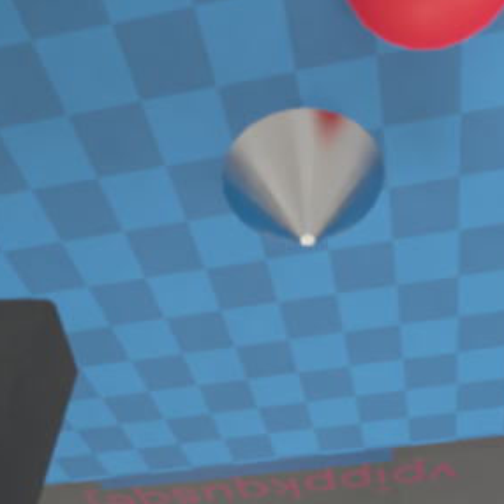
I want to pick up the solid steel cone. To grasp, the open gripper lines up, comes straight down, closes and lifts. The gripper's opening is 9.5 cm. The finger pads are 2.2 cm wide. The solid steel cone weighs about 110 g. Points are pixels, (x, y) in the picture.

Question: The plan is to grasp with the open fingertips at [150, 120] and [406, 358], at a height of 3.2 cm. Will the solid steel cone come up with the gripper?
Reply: No.
